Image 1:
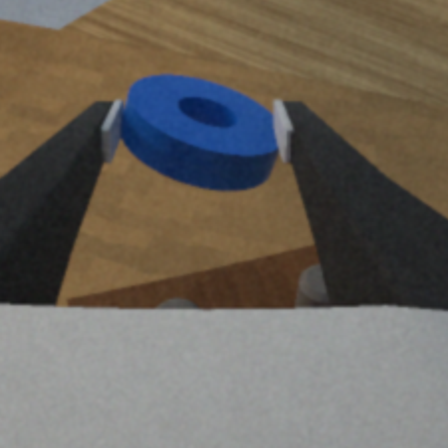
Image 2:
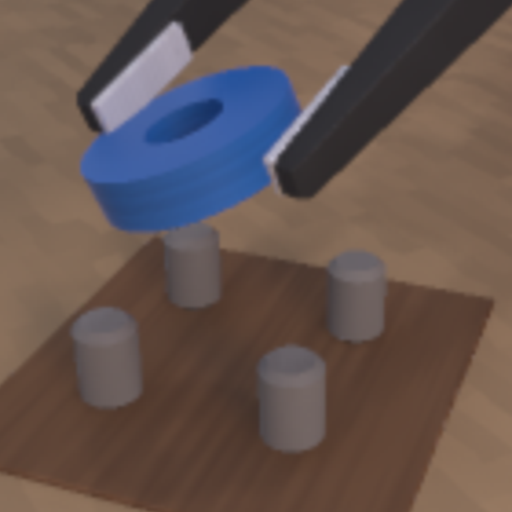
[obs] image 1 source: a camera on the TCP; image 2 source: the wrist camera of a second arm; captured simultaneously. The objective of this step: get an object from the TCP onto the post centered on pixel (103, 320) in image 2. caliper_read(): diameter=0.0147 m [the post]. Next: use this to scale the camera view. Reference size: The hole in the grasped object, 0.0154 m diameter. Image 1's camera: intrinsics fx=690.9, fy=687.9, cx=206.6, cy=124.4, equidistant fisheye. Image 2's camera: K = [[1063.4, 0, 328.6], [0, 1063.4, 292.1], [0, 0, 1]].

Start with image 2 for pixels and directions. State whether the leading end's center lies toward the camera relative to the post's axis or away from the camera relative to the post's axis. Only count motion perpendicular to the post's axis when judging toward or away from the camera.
Toward
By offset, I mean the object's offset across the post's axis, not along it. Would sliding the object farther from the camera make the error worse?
No
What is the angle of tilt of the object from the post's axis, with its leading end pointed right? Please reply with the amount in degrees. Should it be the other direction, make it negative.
20.9
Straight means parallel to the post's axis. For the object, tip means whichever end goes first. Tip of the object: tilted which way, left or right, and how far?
20.9° to the right
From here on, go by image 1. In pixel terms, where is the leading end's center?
(196, 146)
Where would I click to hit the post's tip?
(324, 278)
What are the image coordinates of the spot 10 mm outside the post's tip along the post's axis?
(328, 257)
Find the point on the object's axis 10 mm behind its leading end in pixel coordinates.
(207, 112)
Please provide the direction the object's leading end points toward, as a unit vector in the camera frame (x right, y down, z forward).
[-0.29, 0.86, 0.42]
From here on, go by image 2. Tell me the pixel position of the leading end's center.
(207, 170)
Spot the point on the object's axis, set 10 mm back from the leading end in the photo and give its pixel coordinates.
(184, 122)
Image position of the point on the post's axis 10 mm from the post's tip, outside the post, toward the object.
(98, 282)
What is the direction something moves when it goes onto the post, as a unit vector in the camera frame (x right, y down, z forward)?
[-0.01, 0.85, 0.52]
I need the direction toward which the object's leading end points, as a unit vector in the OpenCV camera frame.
[0.35, 0.79, 0.50]
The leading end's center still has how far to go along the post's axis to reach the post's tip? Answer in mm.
49.4 mm
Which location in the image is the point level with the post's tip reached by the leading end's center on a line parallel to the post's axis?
(219, 388)
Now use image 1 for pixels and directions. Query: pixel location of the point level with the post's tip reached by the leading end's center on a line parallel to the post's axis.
(198, 269)
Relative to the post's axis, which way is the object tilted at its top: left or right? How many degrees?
14.9° right
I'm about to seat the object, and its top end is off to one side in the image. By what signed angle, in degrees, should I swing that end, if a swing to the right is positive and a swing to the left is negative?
-14.9°
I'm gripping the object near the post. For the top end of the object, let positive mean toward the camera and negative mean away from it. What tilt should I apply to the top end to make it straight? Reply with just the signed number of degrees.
15.1
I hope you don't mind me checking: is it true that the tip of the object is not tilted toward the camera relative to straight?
No
